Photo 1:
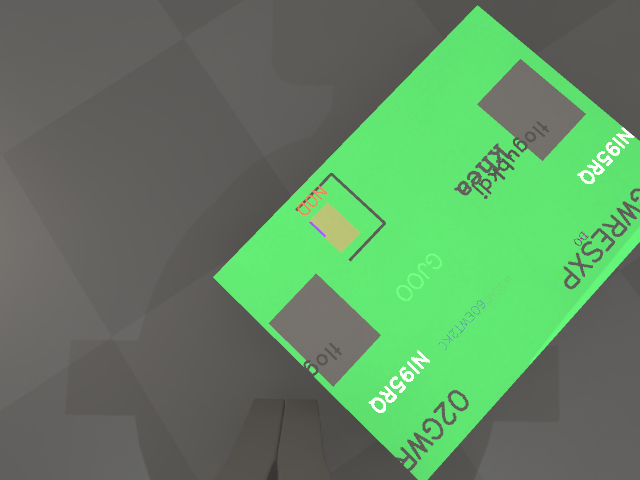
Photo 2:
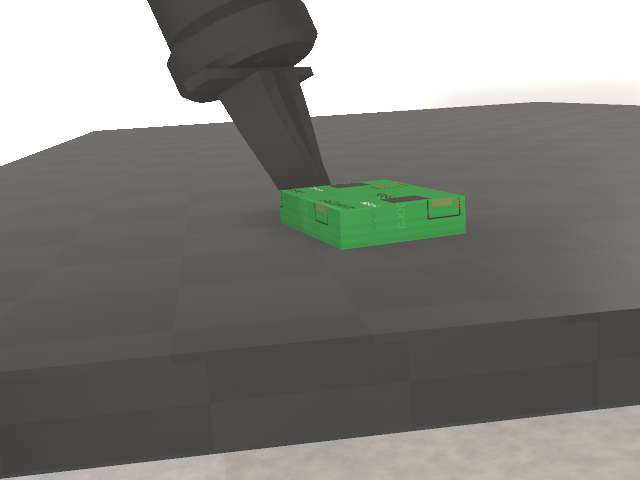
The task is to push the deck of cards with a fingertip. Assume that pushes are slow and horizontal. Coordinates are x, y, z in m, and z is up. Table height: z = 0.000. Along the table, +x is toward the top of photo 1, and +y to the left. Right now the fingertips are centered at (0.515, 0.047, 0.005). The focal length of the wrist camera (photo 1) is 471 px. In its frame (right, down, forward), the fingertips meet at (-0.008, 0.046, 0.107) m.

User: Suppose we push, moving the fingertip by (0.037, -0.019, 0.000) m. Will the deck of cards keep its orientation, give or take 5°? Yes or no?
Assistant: No
